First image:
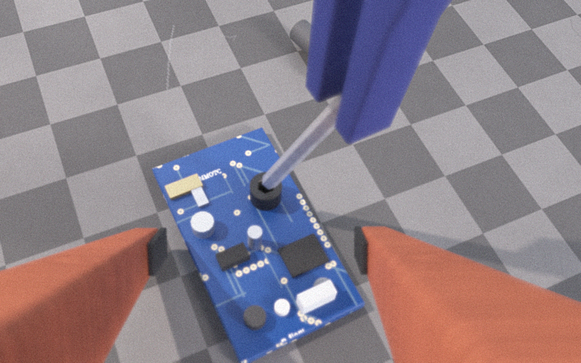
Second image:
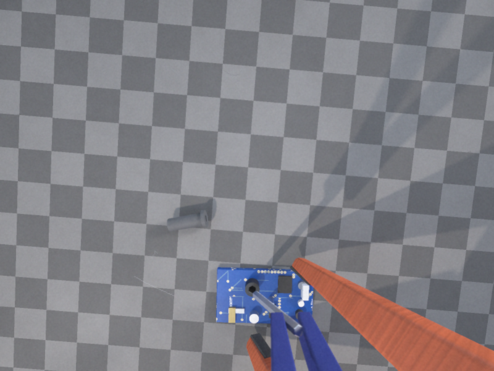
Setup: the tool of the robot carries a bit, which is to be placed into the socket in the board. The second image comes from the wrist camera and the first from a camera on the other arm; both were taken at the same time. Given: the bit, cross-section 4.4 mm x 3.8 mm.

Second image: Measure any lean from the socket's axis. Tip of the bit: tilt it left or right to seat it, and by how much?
Right by 16.0°
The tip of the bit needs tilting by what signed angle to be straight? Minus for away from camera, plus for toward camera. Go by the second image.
+13.8°
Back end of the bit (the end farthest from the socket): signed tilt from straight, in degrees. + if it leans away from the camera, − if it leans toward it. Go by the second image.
-13.8°
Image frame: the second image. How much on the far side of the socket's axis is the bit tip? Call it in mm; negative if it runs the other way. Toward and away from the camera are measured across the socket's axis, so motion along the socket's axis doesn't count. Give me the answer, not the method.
+0.3
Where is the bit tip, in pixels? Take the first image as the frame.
(268, 182)
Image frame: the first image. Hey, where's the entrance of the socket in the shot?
(265, 185)
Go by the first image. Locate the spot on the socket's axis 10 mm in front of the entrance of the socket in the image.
(266, 166)
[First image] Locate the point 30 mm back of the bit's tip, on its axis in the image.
(316, 132)
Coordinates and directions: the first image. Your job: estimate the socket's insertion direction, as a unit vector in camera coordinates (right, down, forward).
[-0.05, 0.51, 0.86]
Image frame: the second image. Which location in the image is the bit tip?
(255, 294)
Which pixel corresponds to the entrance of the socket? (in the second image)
(252, 289)
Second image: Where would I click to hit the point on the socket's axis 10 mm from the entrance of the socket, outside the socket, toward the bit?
(252, 298)
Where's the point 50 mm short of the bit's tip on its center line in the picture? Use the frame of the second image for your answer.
(292, 325)
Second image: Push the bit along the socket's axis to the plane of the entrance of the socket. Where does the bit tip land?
(255, 290)
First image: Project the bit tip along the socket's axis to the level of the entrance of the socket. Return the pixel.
(268, 192)
